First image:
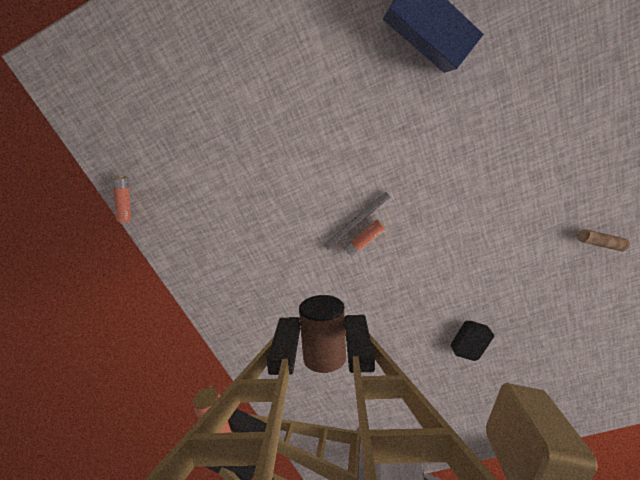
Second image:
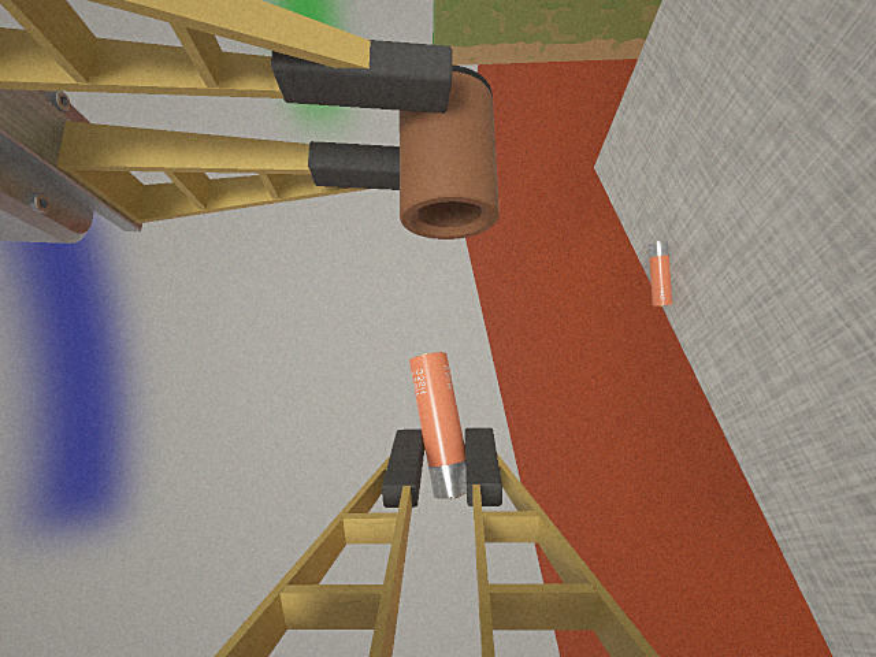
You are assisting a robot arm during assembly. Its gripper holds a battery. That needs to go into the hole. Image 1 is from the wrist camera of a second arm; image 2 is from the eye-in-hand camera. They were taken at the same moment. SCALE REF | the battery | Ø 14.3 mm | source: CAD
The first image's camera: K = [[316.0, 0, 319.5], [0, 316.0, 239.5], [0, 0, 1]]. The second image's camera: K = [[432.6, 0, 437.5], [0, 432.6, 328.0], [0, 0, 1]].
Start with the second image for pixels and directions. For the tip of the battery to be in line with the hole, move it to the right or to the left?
right
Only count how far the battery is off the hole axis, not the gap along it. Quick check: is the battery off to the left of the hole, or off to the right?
It's off to the left.
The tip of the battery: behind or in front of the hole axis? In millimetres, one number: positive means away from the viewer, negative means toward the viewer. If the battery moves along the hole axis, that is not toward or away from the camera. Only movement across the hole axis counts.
67.7
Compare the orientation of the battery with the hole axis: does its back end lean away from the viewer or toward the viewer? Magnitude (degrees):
0°
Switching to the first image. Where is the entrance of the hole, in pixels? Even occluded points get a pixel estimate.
(324, 358)
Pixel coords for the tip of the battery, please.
(205, 397)
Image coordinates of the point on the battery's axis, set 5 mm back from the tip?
(207, 403)
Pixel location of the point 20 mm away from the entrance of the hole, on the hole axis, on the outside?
(326, 388)
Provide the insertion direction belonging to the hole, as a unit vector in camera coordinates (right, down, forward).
[-0.06, -0.95, -0.30]
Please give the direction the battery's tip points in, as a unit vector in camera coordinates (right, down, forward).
[-0.07, -0.89, -0.45]
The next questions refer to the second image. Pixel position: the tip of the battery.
(427, 355)
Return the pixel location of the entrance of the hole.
(449, 220)
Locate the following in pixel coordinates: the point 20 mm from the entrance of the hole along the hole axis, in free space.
(452, 304)
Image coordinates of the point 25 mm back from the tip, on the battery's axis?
(440, 422)
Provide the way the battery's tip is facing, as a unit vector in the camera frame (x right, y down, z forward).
[-0.19, -0.96, 0.19]
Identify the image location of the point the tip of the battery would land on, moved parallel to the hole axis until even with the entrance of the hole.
(426, 298)
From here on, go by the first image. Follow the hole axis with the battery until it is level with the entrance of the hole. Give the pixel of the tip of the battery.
(198, 363)
